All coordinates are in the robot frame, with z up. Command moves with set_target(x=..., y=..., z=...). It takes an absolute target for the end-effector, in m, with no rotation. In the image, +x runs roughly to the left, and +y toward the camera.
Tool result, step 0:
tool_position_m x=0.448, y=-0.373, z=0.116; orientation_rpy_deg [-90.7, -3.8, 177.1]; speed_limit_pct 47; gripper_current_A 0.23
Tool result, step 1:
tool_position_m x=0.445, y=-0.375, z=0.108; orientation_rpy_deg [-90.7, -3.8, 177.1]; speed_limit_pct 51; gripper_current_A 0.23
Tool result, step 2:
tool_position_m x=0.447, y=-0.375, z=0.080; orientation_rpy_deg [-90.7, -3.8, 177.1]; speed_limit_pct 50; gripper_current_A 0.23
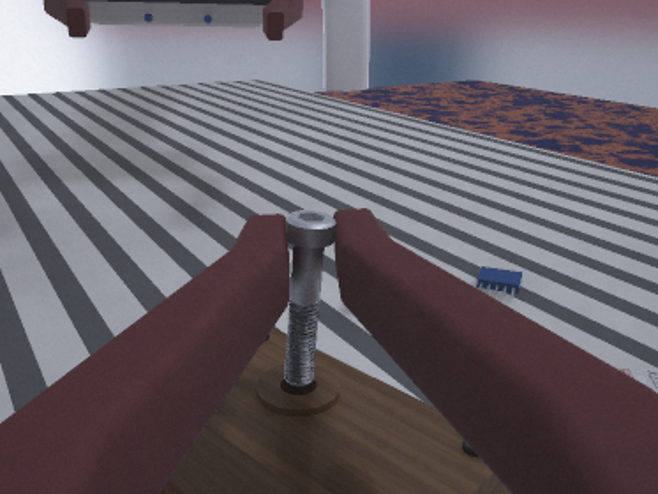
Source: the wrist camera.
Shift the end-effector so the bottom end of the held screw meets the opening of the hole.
set_target(x=0.447, y=-0.375, z=0.079)
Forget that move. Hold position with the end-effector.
set_target(x=0.447, y=-0.375, z=0.080)
